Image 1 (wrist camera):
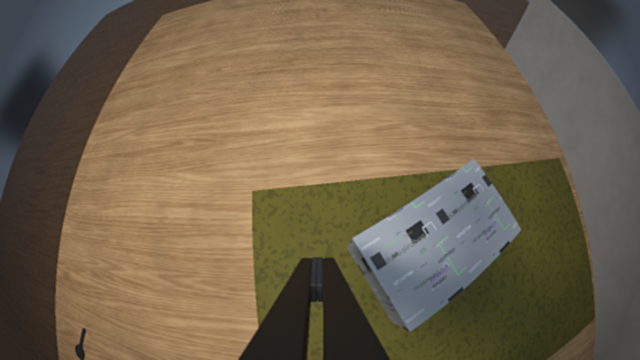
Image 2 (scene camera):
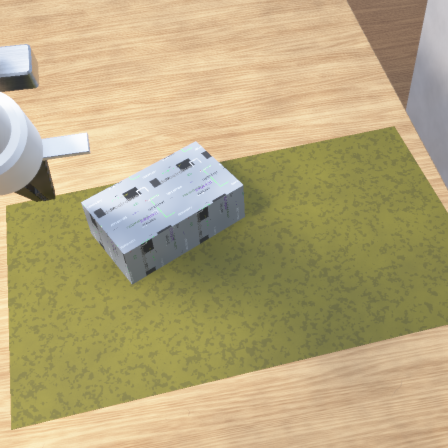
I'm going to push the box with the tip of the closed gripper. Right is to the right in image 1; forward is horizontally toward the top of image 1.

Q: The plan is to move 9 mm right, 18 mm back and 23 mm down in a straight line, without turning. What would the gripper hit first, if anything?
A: Nothing
